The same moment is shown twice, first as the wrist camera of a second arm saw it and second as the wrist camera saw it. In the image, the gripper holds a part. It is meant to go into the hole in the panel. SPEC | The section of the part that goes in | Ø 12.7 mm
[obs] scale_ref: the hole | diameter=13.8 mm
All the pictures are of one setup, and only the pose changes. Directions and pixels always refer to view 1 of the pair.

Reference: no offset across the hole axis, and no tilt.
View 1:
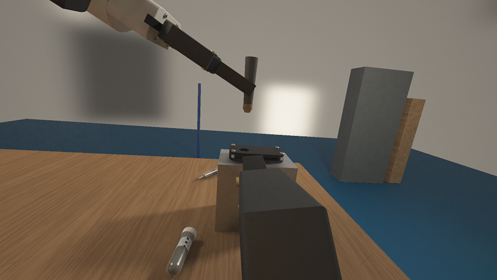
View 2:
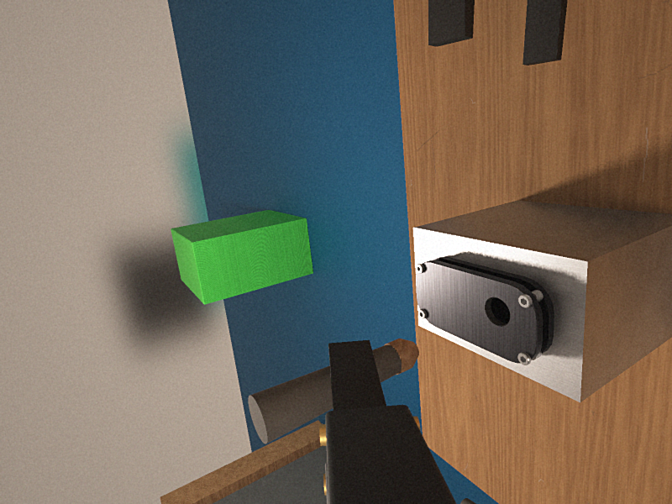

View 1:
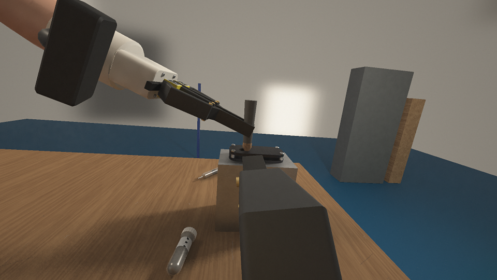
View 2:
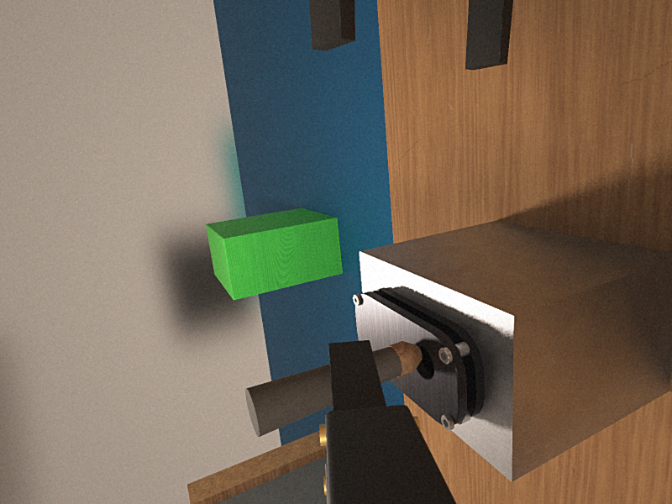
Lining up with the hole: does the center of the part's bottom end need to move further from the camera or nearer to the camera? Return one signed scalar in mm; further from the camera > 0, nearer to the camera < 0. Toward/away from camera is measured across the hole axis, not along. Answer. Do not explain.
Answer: 2.3
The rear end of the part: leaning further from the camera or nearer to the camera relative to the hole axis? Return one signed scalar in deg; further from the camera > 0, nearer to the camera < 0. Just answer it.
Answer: 0.0
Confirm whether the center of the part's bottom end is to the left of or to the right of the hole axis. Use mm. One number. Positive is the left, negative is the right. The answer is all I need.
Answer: -3.7
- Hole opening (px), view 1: (244, 149)
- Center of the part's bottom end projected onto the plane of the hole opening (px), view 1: (246, 150)

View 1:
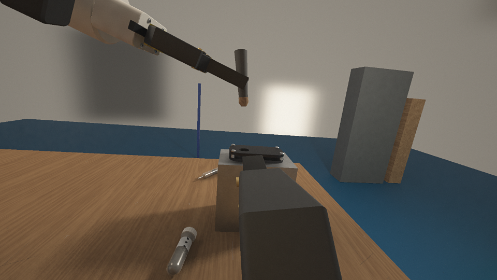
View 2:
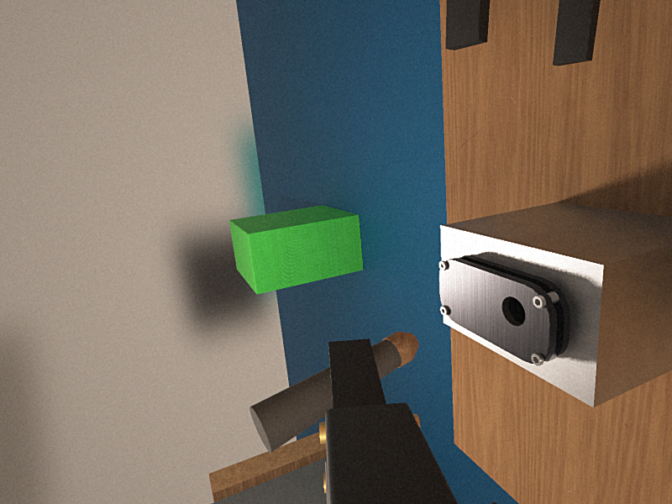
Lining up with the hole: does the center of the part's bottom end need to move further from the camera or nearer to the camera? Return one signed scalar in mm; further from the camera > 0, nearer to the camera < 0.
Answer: 5.1
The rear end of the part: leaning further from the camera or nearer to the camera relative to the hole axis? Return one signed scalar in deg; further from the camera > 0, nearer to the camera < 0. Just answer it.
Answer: 7.2
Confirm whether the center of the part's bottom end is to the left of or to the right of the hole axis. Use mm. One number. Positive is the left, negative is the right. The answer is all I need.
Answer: 5.0
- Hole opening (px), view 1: (244, 149)
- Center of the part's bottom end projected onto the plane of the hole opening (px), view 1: (240, 150)

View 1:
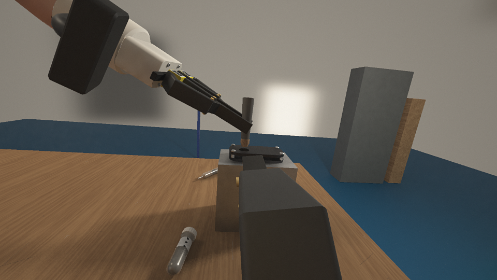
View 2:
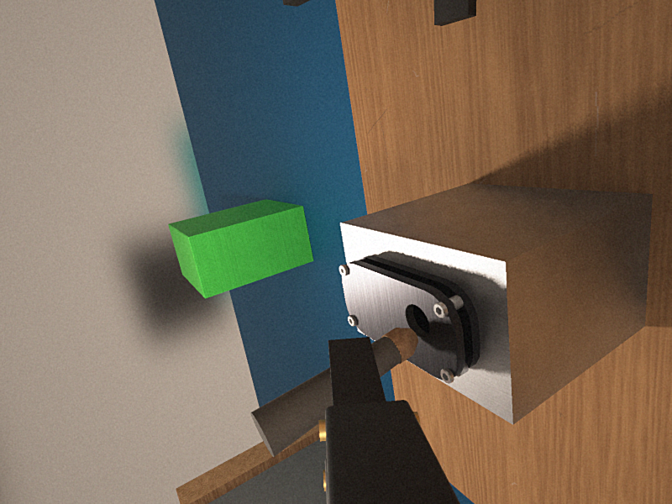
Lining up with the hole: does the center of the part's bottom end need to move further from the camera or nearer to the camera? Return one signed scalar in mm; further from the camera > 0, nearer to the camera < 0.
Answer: -5.9
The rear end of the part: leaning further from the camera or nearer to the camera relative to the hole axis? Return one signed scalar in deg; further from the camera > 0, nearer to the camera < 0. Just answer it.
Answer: 7.3
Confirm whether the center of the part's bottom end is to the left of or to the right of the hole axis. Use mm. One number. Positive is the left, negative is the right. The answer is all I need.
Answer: -0.2
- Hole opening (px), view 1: (244, 149)
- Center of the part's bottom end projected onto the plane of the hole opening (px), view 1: (244, 148)
